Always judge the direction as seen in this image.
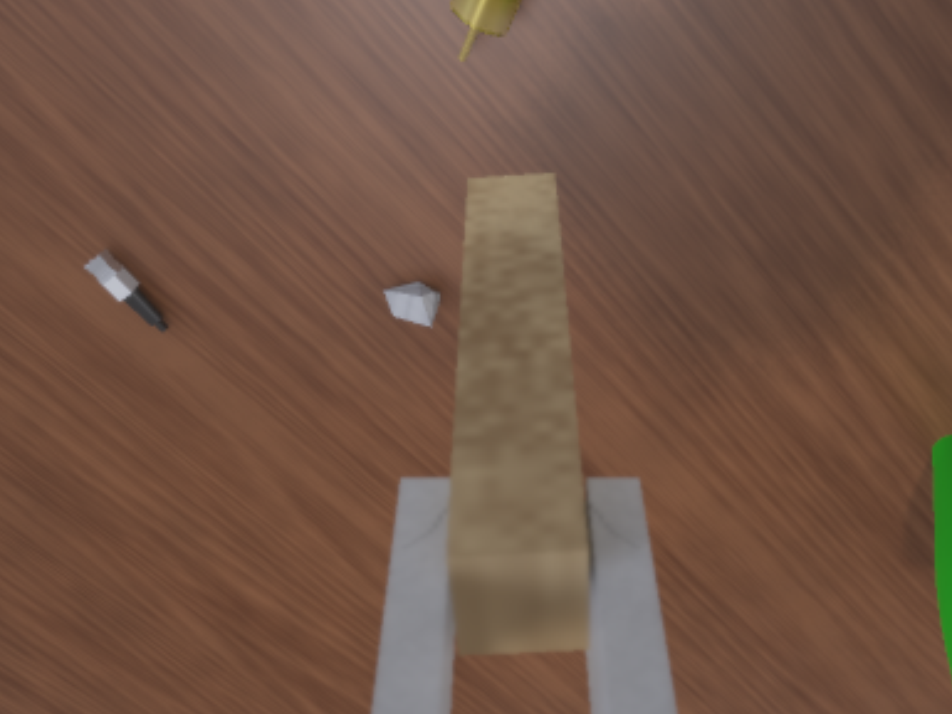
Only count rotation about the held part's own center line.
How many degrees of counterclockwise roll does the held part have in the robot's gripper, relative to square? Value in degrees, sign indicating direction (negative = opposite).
4
